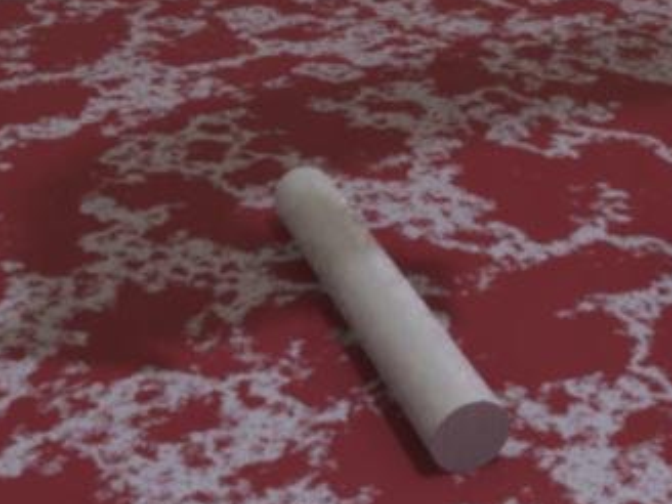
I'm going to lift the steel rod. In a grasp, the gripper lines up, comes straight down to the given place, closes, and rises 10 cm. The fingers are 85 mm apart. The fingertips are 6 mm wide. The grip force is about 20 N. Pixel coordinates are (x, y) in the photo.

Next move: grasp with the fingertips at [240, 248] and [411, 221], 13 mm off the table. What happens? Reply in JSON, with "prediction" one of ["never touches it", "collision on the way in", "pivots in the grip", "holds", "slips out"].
{"prediction": "pivots in the grip"}
